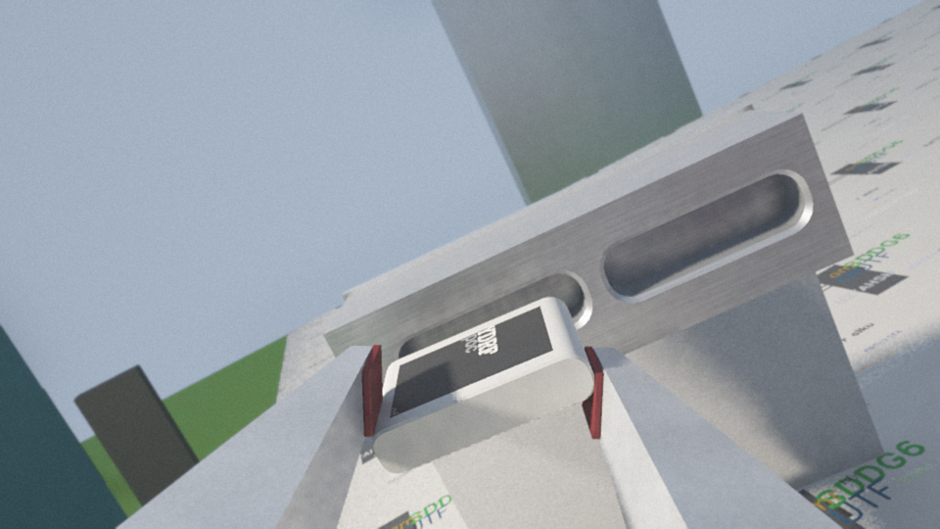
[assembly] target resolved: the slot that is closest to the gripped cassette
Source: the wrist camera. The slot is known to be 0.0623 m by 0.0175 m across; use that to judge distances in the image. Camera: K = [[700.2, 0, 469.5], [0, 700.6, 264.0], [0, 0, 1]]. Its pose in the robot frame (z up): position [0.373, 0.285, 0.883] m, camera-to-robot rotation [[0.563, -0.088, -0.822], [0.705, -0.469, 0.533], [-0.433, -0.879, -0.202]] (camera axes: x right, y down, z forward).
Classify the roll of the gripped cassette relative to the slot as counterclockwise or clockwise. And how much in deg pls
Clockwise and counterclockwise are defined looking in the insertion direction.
1° clockwise
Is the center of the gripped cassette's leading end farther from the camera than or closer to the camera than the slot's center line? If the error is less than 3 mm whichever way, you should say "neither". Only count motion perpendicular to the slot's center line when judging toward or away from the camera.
neither
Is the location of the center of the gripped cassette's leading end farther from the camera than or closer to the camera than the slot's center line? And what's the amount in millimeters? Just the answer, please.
1.6 mm farther
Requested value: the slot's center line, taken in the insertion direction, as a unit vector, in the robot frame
[-0.77, 0.64, 0.00]
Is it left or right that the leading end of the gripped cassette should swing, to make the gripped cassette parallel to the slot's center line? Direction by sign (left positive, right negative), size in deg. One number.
-2
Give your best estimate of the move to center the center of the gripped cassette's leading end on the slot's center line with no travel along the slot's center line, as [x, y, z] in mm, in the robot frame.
[2.8, 3.4, -0.2]
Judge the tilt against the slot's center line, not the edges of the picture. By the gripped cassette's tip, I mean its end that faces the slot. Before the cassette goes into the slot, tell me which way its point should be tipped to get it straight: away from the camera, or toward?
Away
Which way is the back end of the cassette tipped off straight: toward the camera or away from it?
The back end is tipped away from the camera.
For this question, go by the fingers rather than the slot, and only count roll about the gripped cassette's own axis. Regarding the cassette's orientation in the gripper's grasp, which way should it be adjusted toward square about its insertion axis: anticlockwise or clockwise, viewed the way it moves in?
Clockwise
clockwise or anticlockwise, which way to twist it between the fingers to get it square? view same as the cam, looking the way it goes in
clockwise
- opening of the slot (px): [491, 333]
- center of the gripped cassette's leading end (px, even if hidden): [478, 347]
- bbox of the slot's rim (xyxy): [399, 274, 585, 389]
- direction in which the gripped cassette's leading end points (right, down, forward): [-0.01, -0.31, 0.95]
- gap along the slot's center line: 8.5 mm
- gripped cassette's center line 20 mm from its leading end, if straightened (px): [477, 373]
